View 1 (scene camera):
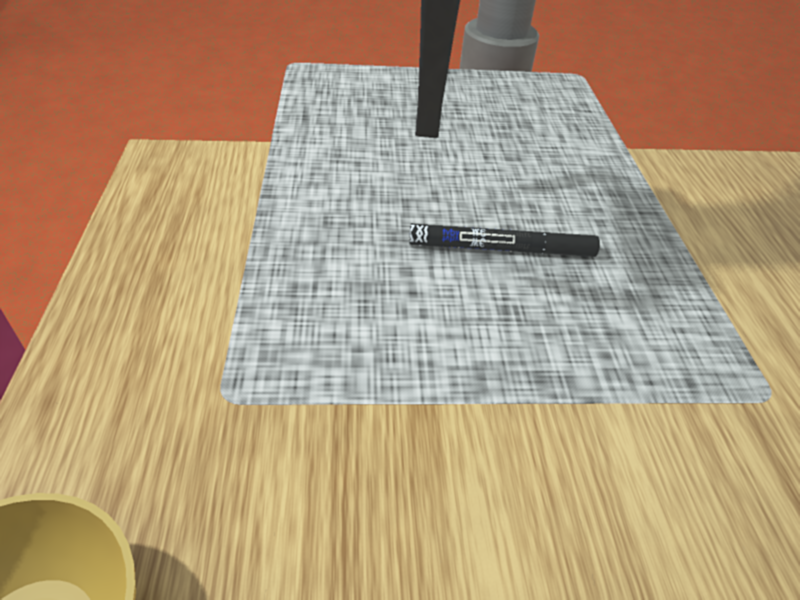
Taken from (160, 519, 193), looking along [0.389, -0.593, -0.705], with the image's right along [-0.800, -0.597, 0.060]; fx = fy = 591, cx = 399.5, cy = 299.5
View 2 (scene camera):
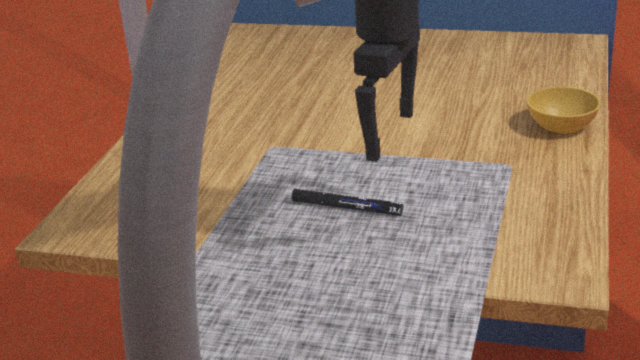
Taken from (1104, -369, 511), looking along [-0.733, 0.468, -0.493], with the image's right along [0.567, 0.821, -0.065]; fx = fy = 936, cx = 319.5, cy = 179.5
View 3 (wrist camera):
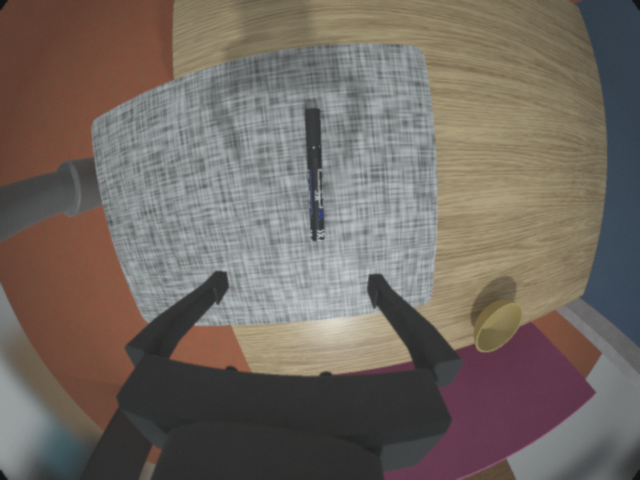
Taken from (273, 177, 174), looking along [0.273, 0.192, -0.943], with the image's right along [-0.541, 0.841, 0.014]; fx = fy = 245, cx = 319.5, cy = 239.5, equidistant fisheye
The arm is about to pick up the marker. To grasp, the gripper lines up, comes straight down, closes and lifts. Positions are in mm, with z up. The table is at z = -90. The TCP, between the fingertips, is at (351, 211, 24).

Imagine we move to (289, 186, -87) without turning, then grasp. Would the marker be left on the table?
No.

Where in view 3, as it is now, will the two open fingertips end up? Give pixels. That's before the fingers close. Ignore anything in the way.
(267, 174) and (362, 175)

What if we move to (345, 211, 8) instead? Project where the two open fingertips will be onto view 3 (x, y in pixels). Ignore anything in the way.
(237, 263) and (368, 265)

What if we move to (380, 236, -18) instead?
(254, 294) and (361, 295)

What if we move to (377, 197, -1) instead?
(213, 279) and (330, 283)

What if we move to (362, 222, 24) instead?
(236, 296) and (370, 299)
